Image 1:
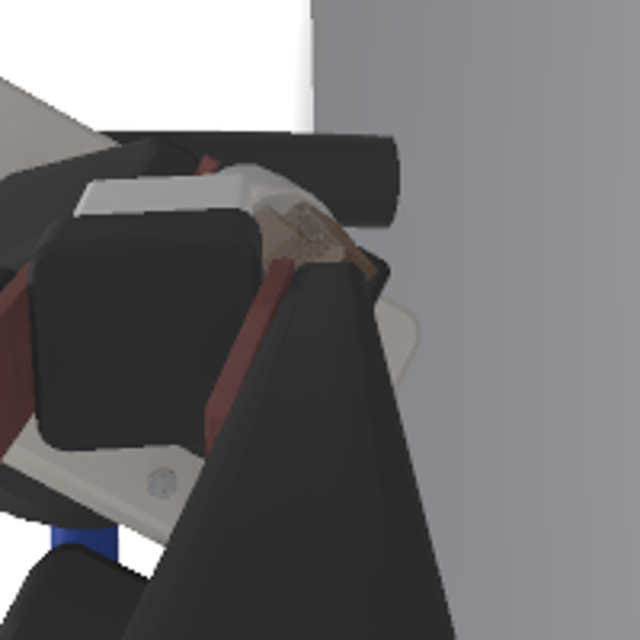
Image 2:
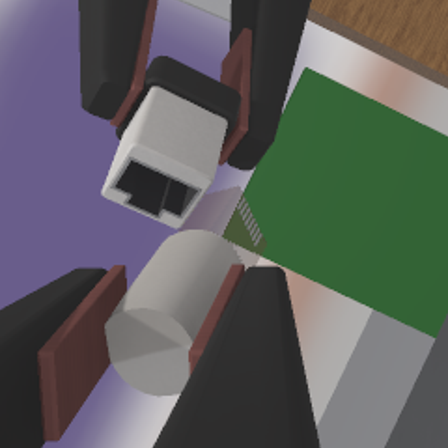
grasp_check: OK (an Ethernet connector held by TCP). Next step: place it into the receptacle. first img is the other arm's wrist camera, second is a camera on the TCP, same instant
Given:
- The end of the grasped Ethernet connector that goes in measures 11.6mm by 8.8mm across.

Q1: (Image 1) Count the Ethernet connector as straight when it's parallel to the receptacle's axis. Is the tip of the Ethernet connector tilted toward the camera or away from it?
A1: toward

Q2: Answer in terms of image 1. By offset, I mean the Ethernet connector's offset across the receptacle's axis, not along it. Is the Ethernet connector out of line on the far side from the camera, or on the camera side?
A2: On the far side from the camera, 3.9 mm.

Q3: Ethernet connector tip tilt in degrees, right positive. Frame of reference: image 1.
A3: 14

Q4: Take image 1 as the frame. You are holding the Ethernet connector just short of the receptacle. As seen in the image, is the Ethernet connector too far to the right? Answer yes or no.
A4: Yes

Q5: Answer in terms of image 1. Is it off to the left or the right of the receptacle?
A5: right

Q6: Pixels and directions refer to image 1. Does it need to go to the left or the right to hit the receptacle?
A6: left
